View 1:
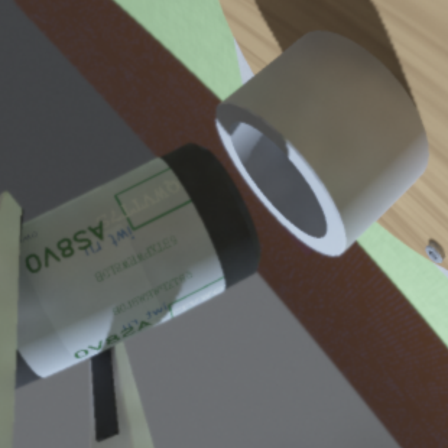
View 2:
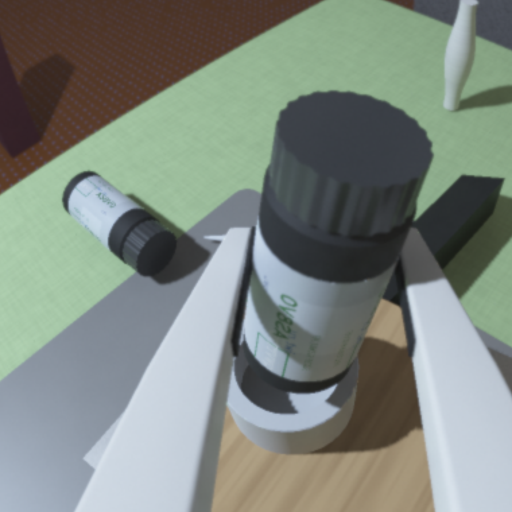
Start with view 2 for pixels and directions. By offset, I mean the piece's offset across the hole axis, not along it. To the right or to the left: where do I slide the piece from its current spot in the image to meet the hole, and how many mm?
To the left, 3.8 mm
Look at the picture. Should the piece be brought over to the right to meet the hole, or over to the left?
left
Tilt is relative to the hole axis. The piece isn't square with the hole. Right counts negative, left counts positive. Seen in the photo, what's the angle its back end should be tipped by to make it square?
11°
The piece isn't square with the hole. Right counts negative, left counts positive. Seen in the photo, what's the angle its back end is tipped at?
-11°
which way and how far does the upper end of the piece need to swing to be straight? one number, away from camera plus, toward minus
-4°
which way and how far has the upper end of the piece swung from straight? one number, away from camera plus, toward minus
+4°
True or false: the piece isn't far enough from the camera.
True
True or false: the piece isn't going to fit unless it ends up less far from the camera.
False
